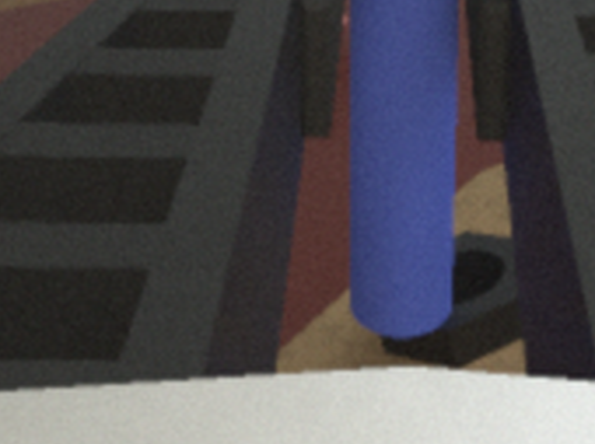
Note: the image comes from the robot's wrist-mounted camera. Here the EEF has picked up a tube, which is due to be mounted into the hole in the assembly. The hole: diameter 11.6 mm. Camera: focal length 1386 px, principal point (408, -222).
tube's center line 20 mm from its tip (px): (403, 145)
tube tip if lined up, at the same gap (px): (453, 264)
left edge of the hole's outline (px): (409, 292)
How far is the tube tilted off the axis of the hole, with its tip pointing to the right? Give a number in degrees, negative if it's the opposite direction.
-14
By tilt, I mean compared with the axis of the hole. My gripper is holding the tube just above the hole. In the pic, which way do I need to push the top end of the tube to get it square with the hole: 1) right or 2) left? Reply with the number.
2
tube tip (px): (400, 303)
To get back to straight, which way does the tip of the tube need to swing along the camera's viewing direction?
Toward the camera
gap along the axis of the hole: 1.8 mm
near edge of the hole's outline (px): (465, 302)
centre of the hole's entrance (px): (457, 277)
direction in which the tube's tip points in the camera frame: [-0.01, 0.96, 0.27]
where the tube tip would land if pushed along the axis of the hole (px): (404, 317)
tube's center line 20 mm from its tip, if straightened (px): (355, 141)
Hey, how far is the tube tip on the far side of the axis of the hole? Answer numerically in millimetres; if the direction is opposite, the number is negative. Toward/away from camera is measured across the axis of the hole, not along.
-5.1
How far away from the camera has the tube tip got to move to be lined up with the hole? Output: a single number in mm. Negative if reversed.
5.1
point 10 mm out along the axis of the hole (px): (435, 199)
